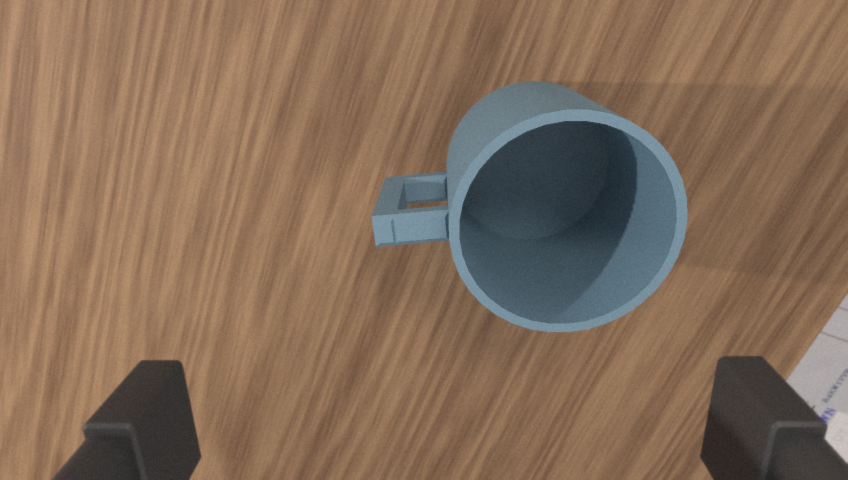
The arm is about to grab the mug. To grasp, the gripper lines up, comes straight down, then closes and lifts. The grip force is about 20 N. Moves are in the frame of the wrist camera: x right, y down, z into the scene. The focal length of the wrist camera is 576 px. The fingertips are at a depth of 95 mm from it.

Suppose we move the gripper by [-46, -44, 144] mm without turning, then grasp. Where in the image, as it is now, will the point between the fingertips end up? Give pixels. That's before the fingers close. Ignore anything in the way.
[321, 202]

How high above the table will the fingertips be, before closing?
45 mm

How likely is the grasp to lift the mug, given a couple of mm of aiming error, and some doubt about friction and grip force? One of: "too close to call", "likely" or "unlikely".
unlikely

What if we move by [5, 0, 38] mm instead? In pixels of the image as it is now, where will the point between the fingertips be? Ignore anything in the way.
[461, 361]

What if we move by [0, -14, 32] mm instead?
[440, 304]

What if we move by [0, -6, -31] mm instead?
[456, 433]

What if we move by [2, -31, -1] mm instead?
[456, 222]

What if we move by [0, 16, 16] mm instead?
[443, 467]

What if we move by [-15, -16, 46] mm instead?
[379, 288]

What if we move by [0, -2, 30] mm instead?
[440, 361]
